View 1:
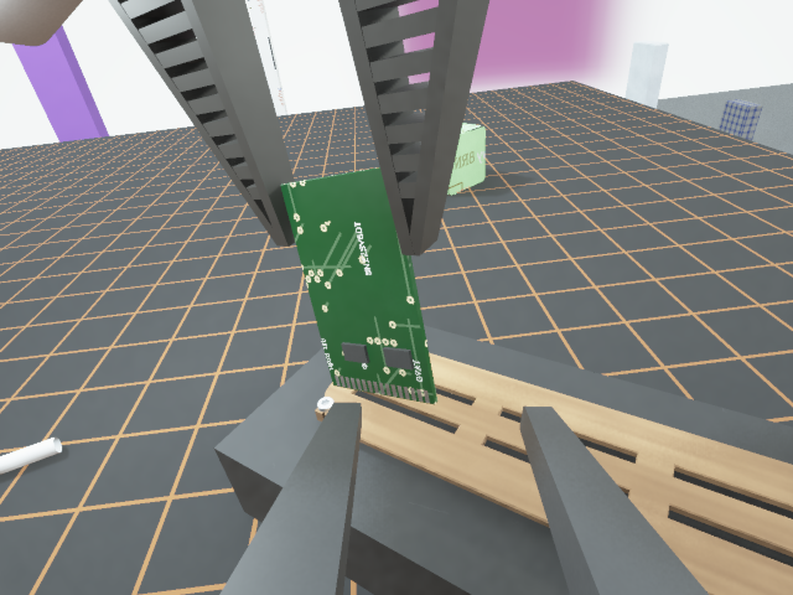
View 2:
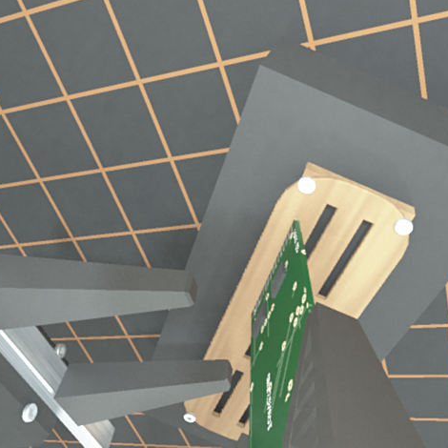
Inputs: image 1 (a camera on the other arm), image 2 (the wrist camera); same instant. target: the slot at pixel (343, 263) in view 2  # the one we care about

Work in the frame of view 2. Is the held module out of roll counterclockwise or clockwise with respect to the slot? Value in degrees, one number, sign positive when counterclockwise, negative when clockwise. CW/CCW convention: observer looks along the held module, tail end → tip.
0
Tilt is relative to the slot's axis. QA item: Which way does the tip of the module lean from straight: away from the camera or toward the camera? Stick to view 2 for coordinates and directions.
The tip leans 9° away from the camera.
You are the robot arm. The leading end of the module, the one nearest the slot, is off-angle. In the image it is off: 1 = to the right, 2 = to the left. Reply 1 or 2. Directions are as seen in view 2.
2
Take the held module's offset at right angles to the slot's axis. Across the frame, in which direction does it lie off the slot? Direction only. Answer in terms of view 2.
left
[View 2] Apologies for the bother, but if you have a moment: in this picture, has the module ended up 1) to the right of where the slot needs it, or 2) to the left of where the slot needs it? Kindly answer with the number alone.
2
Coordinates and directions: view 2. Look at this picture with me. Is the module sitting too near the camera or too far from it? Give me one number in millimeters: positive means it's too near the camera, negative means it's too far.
+5.2 mm
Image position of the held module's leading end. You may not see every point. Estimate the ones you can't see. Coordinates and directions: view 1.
[381, 393]
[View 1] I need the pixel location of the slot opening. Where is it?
[421, 383]
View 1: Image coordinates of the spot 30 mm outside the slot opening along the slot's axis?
[414, 305]
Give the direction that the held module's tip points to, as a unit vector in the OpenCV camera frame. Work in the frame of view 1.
[0.19, 0.93, 0.31]
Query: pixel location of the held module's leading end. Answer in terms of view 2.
[274, 268]
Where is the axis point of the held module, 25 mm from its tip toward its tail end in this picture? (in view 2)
[278, 329]
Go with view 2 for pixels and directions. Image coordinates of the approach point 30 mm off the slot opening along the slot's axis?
[336, 340]
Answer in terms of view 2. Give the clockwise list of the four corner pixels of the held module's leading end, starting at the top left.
[294, 218], [299, 219], [256, 314], [251, 312]
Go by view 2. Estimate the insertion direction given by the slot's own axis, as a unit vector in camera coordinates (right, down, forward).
[0.19, -0.48, 0.86]
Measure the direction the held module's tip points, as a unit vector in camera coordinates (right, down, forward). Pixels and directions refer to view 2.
[-0.04, -0.36, 0.93]
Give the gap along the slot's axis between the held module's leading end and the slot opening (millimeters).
14.1
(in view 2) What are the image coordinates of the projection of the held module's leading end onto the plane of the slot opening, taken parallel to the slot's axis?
[282, 238]
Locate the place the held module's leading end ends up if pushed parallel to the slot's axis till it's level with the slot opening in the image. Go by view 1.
[387, 428]
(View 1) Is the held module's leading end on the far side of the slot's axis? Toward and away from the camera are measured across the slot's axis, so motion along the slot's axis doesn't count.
no
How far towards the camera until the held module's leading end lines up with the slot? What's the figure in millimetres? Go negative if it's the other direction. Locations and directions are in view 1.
-16.9
